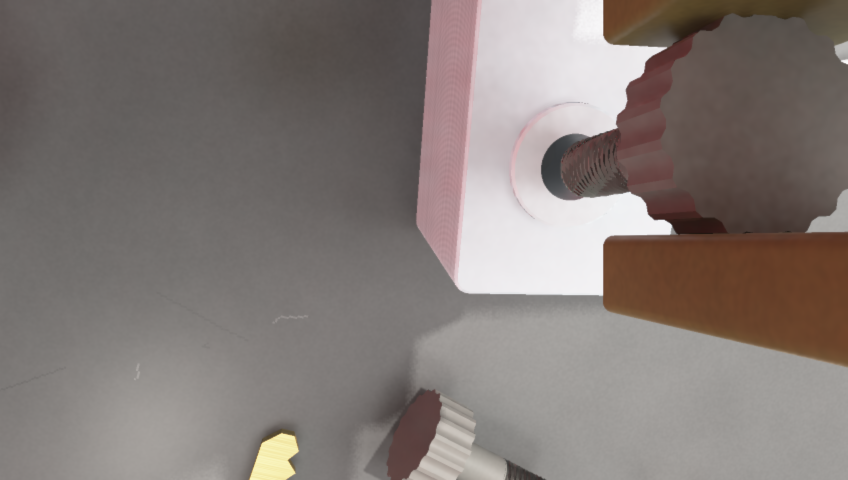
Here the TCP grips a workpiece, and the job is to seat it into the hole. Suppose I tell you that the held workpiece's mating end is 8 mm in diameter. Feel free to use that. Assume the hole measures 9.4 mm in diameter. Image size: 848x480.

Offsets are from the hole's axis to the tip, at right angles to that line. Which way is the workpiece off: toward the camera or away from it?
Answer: Away from the camera, 0.6 mm.
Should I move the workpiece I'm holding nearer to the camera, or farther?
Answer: I should move it nearer.
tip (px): (586, 169)
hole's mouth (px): (573, 167)
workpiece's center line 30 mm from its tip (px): (718, 136)
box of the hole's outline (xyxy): [540, 133, 605, 200]
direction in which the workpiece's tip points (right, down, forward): [-0.18, 0.00, 0.98]
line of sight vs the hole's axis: 23 degrees
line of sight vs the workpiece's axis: 24 degrees
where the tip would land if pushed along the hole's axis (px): (578, 166)
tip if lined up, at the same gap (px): (581, 170)
